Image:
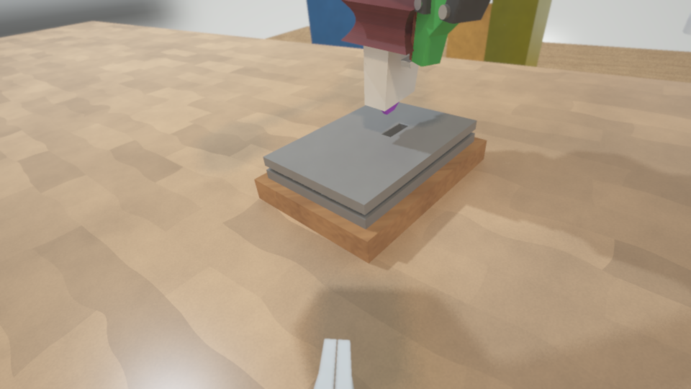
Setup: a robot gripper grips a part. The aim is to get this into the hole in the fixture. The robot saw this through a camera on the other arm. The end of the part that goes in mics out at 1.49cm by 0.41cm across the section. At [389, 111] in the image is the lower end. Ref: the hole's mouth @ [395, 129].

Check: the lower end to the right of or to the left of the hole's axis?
left
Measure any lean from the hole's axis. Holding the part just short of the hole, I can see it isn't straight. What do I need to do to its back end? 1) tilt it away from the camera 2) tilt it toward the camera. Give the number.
1
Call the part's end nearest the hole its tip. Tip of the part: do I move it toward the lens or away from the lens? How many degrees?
Toward the lens, 4°
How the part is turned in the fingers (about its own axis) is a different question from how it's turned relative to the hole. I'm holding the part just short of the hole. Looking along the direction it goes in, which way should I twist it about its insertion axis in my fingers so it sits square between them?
Clockwise
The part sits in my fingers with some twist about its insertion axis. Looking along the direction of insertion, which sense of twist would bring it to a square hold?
Clockwise
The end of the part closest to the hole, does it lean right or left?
It leans left.
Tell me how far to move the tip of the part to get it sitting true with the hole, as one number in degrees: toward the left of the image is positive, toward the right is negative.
-5°
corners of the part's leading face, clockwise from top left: [383, 113], [391, 108], [394, 109], [387, 114]
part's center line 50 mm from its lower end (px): [397, 5]
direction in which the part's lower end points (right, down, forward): [0.00, 0.76, 0.64]
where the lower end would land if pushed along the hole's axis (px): [389, 131]
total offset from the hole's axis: 3.9 mm
